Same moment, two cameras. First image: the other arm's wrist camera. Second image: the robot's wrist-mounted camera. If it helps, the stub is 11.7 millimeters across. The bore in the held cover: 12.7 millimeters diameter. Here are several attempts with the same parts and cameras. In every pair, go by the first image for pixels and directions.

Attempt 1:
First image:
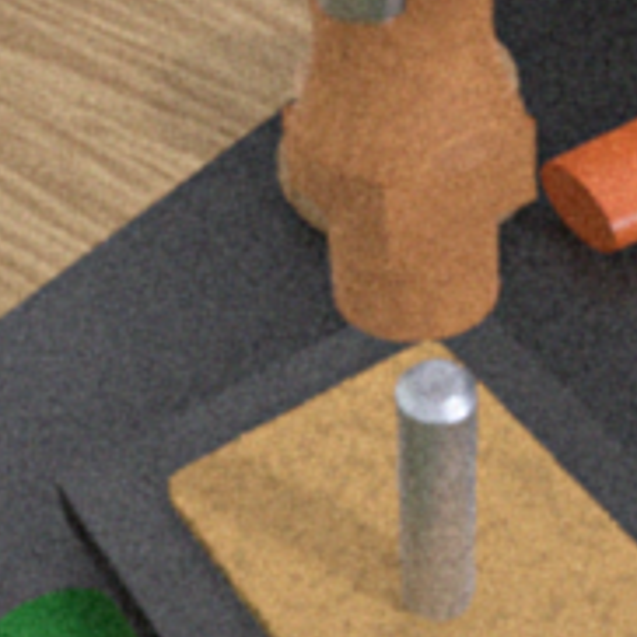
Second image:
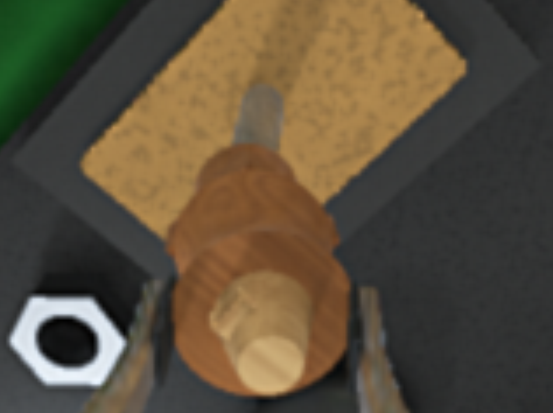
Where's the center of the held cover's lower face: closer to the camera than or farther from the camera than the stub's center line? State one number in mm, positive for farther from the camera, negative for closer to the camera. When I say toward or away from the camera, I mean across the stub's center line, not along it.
1
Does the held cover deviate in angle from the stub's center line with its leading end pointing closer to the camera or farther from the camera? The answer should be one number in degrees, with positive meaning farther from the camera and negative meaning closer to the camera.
-7
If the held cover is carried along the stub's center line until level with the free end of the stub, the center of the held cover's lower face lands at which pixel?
(417, 375)

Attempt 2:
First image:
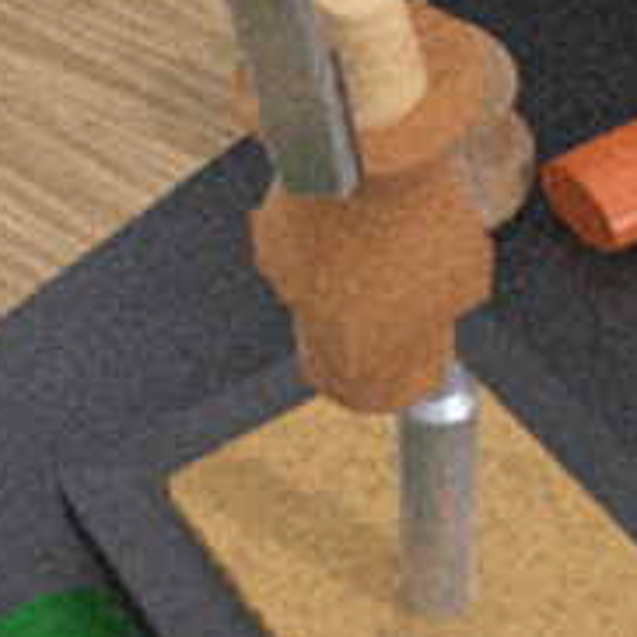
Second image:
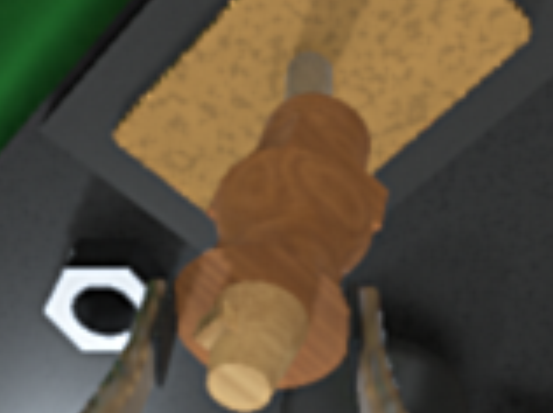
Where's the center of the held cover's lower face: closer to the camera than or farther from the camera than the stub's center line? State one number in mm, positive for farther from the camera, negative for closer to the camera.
4
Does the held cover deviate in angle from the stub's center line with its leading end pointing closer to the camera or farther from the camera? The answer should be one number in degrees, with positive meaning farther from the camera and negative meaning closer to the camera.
8
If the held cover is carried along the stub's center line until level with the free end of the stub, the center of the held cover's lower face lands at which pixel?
(376, 357)
